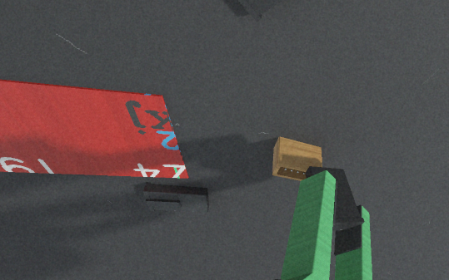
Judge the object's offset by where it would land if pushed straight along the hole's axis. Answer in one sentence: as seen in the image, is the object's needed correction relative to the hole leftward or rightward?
Its needed correction is leftward.

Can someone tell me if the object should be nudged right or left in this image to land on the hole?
It should be nudged left.

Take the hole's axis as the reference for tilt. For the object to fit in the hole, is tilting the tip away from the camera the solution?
Yes

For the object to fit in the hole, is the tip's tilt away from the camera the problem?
No

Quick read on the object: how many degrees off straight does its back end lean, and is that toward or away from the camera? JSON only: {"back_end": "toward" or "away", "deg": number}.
{"back_end": "away", "deg": 3}

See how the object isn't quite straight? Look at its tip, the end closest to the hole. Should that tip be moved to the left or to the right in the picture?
Right

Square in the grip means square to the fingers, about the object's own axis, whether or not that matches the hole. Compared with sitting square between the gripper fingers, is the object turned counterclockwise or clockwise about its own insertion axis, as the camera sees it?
Counterclockwise

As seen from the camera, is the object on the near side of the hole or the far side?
near

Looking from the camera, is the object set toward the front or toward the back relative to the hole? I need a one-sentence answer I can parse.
It is set toward the front.
